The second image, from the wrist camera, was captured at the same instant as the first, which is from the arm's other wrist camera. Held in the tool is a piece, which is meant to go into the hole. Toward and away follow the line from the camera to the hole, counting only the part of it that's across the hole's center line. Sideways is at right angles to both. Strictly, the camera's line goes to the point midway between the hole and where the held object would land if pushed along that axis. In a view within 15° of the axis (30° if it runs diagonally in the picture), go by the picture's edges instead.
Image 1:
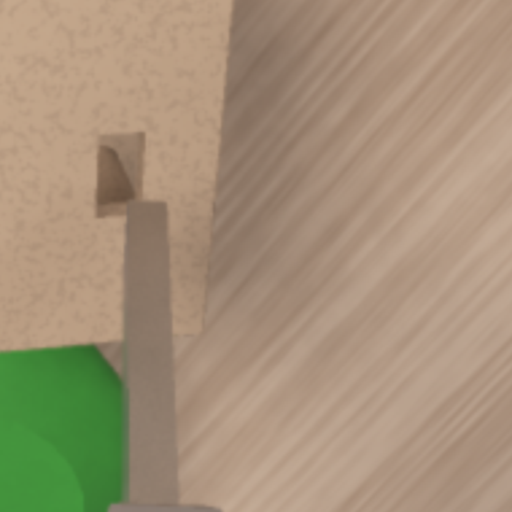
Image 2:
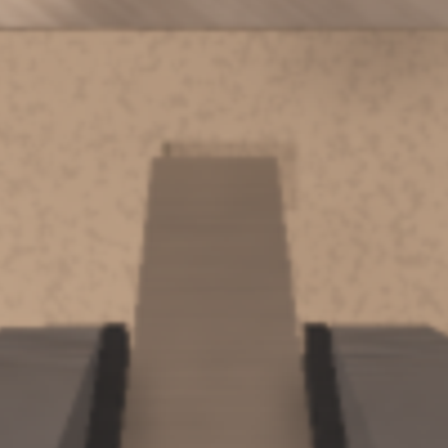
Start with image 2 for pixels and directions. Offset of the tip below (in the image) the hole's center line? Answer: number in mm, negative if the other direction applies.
0.3
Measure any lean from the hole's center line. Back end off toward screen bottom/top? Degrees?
Toward screen bottom, 12.3°
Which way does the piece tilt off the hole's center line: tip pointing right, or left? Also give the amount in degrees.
left, 5.7°
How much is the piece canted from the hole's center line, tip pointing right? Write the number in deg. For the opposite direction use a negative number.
-5.7
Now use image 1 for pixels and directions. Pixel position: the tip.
[144, 236]
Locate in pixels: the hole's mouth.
[120, 175]
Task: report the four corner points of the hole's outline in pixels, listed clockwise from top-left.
[98, 134], [146, 132], [141, 215], [95, 218]
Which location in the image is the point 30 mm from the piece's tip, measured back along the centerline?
[148, 449]
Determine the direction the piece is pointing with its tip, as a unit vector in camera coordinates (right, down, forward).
[-0.01, -0.69, 0.73]
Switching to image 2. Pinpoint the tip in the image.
[214, 184]
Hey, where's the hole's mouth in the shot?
[230, 176]
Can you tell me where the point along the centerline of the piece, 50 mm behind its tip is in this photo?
[216, 432]
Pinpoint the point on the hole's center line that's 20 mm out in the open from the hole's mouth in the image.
[201, 181]
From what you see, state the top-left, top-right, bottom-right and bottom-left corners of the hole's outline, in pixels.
[164, 141], [297, 141], [296, 211], [164, 209]
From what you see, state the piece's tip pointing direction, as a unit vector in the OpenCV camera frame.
[0.01, -0.18, 0.98]
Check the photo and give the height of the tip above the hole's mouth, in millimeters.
12.5 mm
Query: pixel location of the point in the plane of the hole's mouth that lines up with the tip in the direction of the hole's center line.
[231, 180]
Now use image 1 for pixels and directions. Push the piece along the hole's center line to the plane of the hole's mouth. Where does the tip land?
[117, 176]
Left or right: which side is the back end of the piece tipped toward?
Left
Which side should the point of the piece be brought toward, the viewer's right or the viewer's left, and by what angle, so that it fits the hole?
The viewer's left, 13.6°
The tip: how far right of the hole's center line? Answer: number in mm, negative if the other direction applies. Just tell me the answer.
-0.4
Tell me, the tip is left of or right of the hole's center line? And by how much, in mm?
left, 0.4 mm
